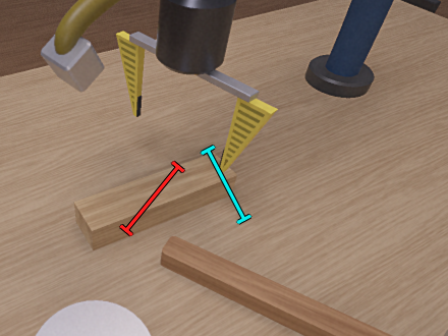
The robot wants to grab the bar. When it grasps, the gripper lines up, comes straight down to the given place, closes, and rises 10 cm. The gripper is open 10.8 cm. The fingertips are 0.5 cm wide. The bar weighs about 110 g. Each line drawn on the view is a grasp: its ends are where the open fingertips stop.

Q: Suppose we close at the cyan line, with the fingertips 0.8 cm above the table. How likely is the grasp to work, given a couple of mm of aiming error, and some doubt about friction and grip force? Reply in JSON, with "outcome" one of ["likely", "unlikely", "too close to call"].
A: {"outcome": "unlikely"}
